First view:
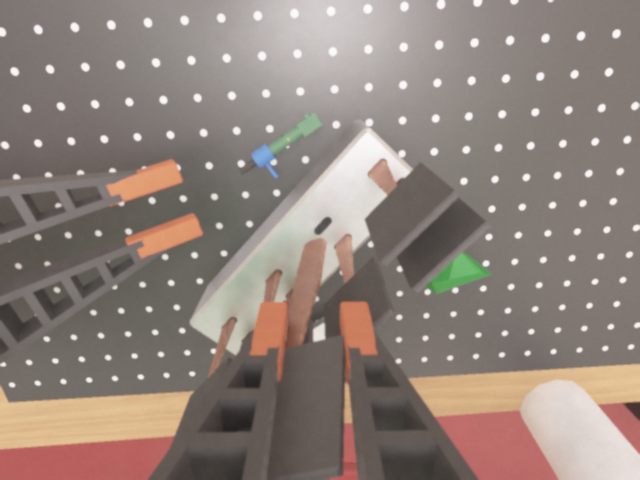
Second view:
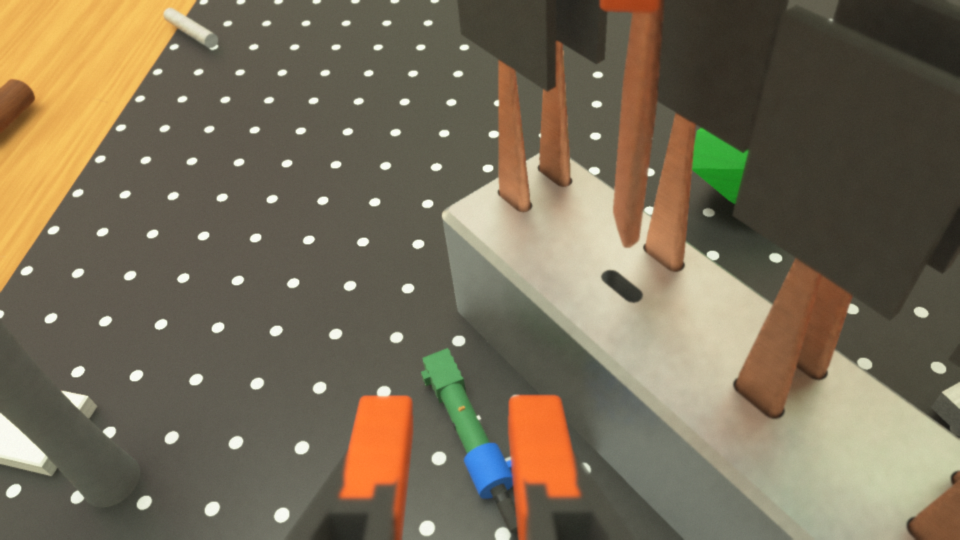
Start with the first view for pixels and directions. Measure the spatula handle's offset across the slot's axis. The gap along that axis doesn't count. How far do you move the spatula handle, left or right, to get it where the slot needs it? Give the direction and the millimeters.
3.5 mm right
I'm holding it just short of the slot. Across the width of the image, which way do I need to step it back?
To the right.
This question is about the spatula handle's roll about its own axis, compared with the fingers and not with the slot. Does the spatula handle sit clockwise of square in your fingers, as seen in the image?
No
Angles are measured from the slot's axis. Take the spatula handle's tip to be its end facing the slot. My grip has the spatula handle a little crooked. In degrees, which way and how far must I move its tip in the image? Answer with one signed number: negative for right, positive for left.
5°
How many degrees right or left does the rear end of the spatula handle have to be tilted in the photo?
5° right.
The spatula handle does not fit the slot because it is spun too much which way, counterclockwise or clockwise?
clockwise
